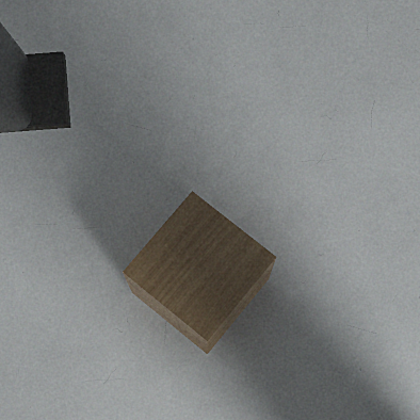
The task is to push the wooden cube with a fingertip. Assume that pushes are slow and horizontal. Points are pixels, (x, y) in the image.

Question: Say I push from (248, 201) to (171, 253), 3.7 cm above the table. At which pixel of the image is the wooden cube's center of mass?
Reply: (200, 275)

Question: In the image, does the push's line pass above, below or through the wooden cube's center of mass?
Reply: Above it

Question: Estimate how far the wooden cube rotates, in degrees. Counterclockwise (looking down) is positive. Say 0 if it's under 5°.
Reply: 42
